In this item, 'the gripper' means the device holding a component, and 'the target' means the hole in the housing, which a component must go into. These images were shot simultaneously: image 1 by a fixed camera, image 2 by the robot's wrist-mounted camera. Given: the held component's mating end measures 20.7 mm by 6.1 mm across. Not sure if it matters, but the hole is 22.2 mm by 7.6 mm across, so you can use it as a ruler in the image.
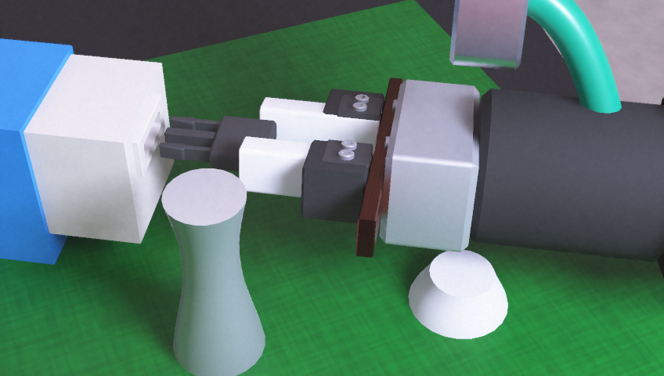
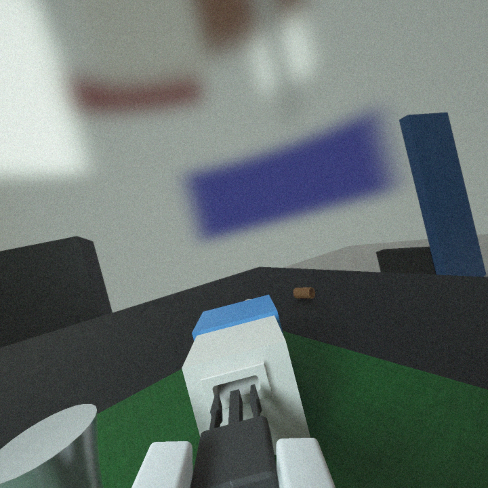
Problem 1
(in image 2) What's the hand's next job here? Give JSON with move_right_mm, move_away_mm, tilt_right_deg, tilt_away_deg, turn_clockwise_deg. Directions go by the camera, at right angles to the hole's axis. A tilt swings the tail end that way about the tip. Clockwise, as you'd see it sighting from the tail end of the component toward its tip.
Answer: {"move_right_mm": 0.0, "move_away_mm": 0.0, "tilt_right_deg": 0, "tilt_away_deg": 0, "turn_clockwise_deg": 0}

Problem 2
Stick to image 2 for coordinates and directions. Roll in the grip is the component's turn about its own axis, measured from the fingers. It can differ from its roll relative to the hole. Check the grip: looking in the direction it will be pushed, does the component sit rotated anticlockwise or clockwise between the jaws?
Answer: It sits rotated anticlockwise between the jaws.

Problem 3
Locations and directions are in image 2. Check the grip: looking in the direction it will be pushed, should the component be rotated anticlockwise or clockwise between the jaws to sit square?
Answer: It should be rotated clockwise between the jaws.
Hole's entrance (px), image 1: (152, 135)
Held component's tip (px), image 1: (166, 136)
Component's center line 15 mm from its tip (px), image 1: (203, 140)
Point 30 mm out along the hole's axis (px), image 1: (227, 142)
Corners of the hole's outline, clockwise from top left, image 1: (159, 110), (161, 125), (145, 160), (143, 145)
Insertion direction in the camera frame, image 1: [-0.99, -0.11, 0.09]
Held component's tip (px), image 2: (236, 395)
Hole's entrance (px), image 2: (236, 388)
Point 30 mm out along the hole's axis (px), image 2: (235, 444)
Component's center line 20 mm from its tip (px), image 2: (235, 432)
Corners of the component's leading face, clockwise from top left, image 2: (214, 394), (254, 384), (258, 397), (217, 407)
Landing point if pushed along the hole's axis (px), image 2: (236, 388)
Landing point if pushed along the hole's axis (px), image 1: (152, 135)

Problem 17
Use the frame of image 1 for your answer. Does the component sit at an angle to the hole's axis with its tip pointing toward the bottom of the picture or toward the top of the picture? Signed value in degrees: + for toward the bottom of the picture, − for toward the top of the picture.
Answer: 0

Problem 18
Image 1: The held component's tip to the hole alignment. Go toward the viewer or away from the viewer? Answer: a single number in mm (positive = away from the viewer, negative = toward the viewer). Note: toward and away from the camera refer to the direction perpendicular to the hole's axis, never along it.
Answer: 0.0
